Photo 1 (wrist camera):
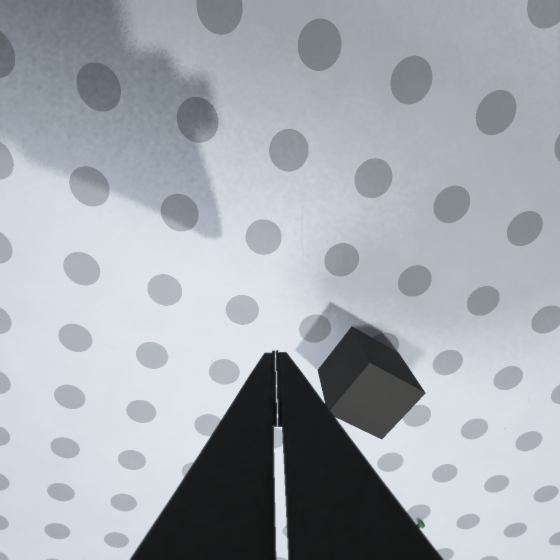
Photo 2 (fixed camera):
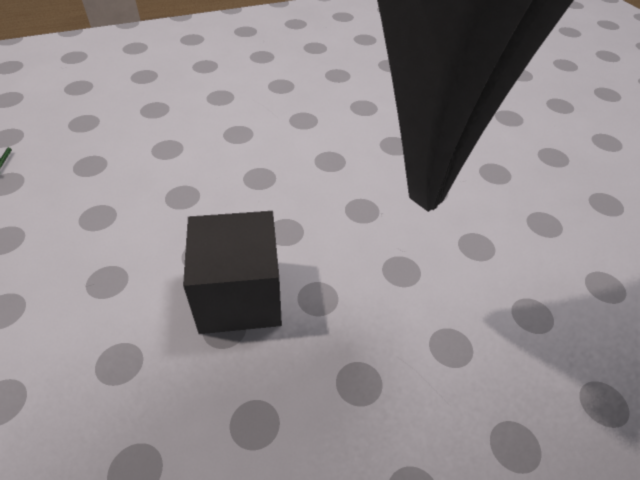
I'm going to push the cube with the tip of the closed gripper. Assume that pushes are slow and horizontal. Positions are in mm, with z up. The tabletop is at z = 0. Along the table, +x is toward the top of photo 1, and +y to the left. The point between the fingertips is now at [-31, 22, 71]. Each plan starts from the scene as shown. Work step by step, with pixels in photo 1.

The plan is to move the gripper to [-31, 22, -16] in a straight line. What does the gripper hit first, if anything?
Path of the gripper's tip: [275, 360] to [272, 279]
Height above the table: 71 mm to -16 mm
After 72 mm, a finger hits the table at [273, 281].
Answer: The table

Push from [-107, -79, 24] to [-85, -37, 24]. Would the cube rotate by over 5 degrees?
Center of mass: [366, 380]
Path: [440, 416] to [376, 388]
The line of the push goes through the center of mass.
That leaves almost no lever to turn it.
Answer: No

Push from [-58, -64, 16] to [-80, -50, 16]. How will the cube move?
Center of mass: [366, 380]
Path: [421, 340] to [393, 373]
Looking along the push, its line passes 13 mm left of the center of mass.
Pushing on the left turns it clockwise.
Answer: It slides, and turns clockwise by about 20° (seen from above).

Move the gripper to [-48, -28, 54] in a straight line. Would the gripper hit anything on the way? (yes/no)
Path of the gripper's tip: [275, 360] to [385, 368]
Height above the table: 71 mm to 54 mm
Nothing is in the way.
Answer: no

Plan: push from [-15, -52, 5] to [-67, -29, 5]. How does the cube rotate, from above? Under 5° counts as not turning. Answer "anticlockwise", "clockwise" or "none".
Center of mass: [366, 380]
Path: [405, 263] to [356, 344]
Looking along the push, its line passes 9 mm right of the center of mass.
Pushing on the right turns it counterclockwise.
Answer: anticlockwise
